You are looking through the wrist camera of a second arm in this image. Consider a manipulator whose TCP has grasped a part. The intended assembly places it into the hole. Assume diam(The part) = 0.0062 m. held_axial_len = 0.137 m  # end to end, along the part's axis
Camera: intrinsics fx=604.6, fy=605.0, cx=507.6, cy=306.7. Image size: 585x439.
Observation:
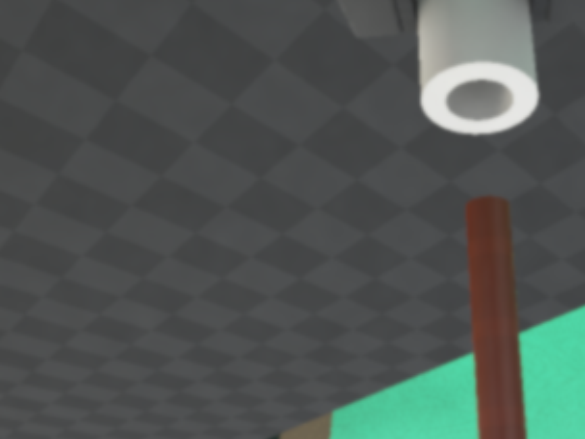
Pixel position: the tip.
[487, 205]

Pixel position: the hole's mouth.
[479, 101]

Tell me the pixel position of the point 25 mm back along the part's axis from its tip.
[499, 381]

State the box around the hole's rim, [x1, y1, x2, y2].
[445, 79, 514, 120]

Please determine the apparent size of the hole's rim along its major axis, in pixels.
69 px

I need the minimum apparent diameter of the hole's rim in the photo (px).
41 px

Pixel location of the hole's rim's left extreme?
[445, 103]

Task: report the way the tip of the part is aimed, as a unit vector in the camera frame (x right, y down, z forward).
[-0.07, -0.96, 0.27]

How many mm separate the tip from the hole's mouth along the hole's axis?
16 mm

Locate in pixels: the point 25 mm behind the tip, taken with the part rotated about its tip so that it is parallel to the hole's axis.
[499, 381]

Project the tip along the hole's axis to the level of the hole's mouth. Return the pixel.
[480, 107]

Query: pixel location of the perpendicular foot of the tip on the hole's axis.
[486, 200]

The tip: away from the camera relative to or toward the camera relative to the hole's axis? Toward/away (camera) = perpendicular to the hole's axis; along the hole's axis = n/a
away

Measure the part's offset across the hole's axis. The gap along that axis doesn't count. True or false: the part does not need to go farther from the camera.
True

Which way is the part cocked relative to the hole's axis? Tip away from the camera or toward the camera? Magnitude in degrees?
0 degrees
